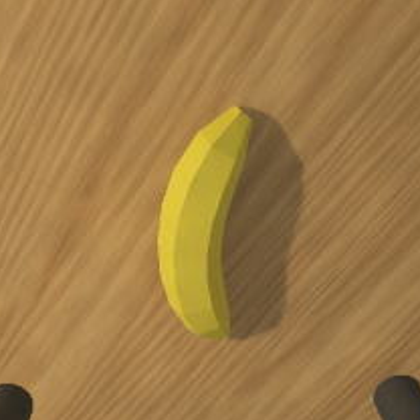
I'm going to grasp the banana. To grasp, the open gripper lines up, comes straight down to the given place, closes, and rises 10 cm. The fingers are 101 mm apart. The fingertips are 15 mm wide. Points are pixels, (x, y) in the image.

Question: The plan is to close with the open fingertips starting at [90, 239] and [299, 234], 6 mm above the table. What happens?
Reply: It's held firmly, and lifts cleanly.
